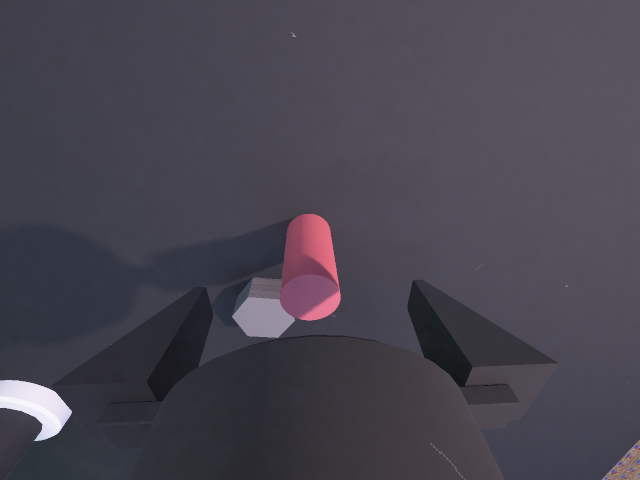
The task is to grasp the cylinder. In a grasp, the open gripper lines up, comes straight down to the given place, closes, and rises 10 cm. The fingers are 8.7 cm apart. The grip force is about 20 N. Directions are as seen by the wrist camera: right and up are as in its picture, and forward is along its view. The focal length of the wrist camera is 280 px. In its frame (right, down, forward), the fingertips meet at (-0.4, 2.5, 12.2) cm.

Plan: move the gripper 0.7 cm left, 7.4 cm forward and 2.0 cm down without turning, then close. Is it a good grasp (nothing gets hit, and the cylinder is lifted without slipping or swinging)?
No.
